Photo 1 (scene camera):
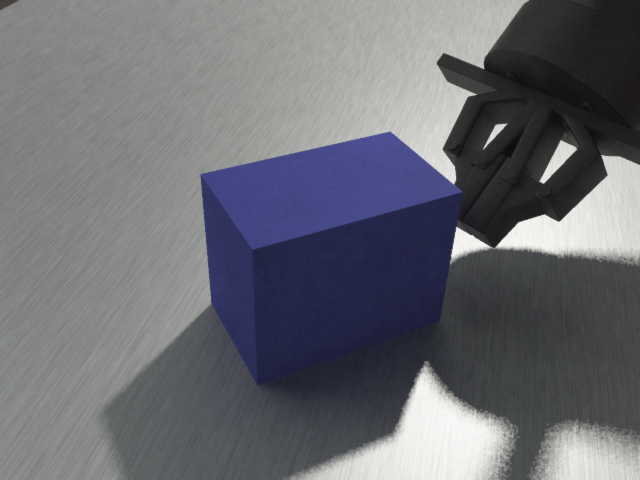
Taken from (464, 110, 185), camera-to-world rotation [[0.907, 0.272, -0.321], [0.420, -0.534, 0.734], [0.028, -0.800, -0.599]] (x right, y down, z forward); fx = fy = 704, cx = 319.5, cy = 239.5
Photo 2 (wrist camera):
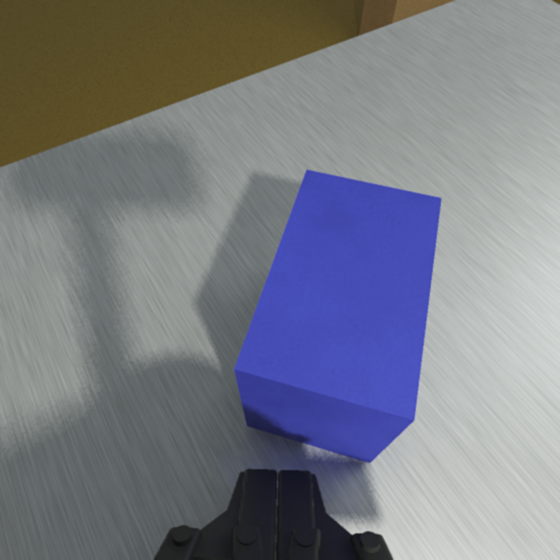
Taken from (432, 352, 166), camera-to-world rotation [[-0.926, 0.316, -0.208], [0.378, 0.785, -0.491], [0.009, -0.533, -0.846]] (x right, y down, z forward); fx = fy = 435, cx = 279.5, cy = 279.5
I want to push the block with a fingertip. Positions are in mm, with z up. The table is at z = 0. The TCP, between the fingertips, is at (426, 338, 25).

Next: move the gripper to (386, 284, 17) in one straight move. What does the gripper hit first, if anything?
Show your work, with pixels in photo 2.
Path of the gripper's tip: (277, 493) to (320, 309)
Height above the table: 25 mm to 17 mm
After 15 mm, a finger hits the block at (317, 423).
Answer: The block
